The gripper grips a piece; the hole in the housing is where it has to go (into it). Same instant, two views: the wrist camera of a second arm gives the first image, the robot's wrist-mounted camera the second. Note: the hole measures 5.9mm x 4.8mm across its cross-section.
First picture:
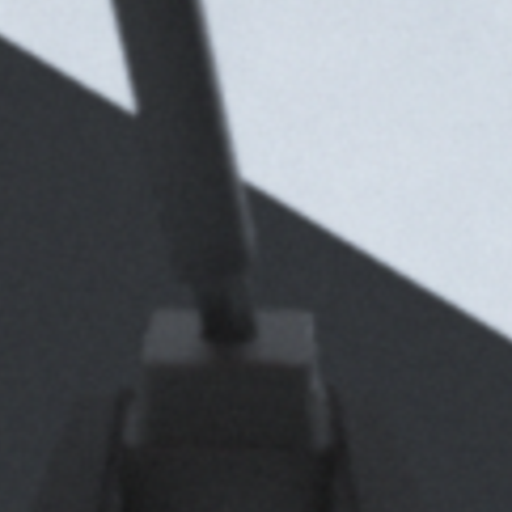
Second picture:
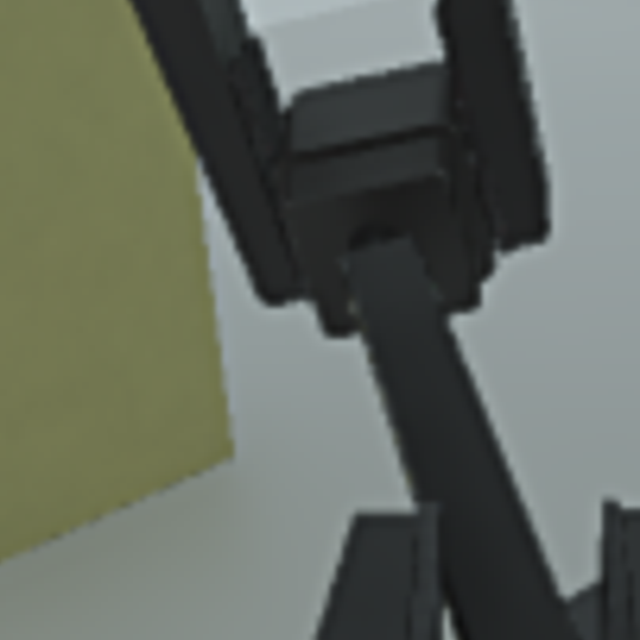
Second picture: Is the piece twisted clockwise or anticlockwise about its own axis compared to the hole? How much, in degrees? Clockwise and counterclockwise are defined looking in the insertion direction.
Hard to tell from this view: somewhere between 32° clockwise and 0°. A closer look or another angle would help.
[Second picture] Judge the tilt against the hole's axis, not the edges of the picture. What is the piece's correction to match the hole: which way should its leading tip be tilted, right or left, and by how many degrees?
Right, 11 degrees
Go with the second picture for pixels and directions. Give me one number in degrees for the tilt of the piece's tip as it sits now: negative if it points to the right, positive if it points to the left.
+11°
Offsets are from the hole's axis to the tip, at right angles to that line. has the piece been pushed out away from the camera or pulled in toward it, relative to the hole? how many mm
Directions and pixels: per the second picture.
pulled in toward the camera, 2 mm
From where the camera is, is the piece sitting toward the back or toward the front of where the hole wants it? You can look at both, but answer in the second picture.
front
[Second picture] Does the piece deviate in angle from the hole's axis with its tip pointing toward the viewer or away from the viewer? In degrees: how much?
Away, 4°
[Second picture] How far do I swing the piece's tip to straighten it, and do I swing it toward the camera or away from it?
4°, toward the camera
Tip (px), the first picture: (231, 335)
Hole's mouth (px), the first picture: (228, 334)
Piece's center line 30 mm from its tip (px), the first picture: (165, 34)
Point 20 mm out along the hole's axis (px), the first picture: (228, 137)
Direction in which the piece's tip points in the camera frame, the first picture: [0.21, 0.96, 0.20]
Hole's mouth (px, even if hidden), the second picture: (383, 259)
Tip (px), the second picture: (373, 245)
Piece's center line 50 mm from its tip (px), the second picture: (477, 533)
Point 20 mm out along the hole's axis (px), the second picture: (374, 369)
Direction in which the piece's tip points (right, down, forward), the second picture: [-0.23, -0.41, 0.88]
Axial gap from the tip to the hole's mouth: 1 mm
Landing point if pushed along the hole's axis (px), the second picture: (374, 241)
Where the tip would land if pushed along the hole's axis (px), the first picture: (231, 341)
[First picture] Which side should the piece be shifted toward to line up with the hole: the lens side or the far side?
the far side
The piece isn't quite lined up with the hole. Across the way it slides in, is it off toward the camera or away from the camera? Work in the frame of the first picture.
toward
